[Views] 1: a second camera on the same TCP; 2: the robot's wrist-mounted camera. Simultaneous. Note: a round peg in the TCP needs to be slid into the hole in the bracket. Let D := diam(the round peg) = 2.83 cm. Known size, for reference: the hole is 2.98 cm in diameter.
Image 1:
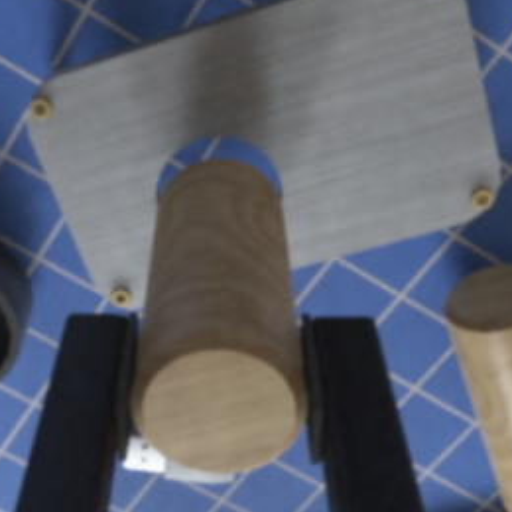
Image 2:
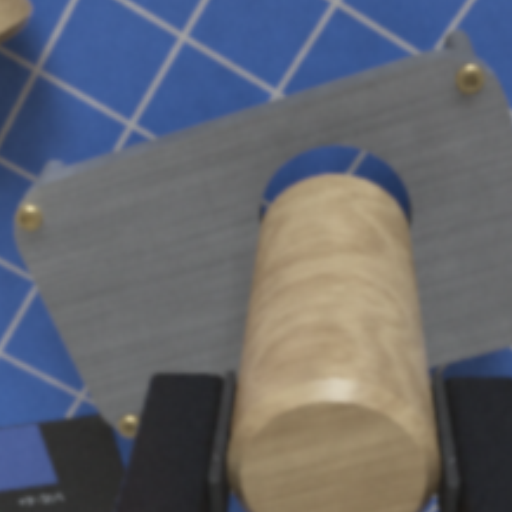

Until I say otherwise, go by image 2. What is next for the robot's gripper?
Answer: It's lined up and straight, so guide it straight in.

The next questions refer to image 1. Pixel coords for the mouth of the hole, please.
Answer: (218, 195)

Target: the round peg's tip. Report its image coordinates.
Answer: (219, 212)

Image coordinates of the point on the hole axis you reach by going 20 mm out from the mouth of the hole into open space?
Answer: (218, 234)

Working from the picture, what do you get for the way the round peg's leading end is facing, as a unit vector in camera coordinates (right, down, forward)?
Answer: [0.06, -0.46, 0.88]

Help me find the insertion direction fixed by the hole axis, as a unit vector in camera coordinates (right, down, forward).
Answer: [0.06, -0.46, 0.89]

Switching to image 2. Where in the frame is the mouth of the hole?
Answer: (335, 216)

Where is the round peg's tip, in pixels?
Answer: (334, 240)

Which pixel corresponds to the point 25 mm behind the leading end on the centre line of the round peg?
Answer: (333, 304)

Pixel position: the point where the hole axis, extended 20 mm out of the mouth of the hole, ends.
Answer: (335, 262)

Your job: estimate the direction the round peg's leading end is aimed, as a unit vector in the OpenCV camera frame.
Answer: [0.06, -0.46, 0.88]

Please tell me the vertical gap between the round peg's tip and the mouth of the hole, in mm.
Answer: 10

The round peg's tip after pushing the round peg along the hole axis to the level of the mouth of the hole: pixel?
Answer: (334, 218)

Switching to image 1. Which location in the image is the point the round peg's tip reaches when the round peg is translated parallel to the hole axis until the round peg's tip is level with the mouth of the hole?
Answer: (220, 194)
